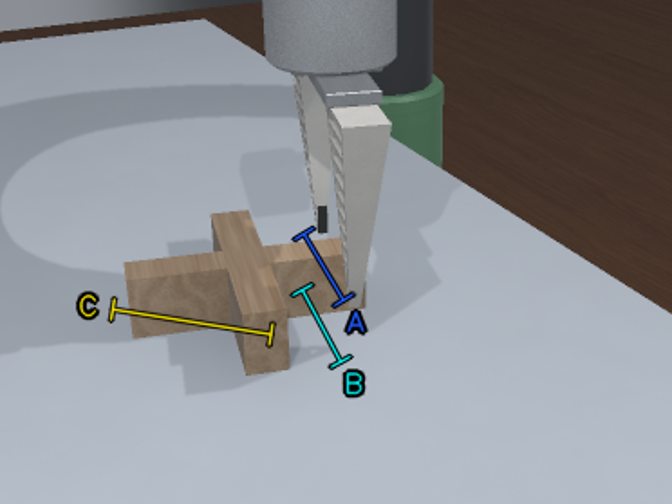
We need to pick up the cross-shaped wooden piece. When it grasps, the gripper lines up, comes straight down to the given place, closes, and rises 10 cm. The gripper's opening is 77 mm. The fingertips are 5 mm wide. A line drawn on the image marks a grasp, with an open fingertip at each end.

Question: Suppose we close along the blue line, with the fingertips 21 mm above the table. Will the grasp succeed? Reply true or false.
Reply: true
